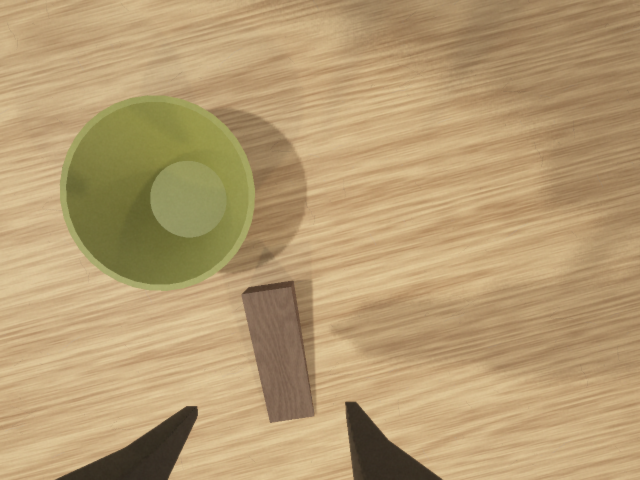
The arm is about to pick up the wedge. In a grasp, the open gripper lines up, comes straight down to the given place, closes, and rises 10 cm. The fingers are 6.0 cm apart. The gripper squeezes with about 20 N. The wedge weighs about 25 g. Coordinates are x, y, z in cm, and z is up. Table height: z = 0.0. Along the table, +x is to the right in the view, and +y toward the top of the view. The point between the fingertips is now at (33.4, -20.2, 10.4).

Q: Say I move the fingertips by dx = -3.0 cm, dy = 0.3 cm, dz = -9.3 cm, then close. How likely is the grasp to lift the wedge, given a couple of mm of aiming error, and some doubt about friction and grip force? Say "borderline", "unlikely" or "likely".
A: unlikely
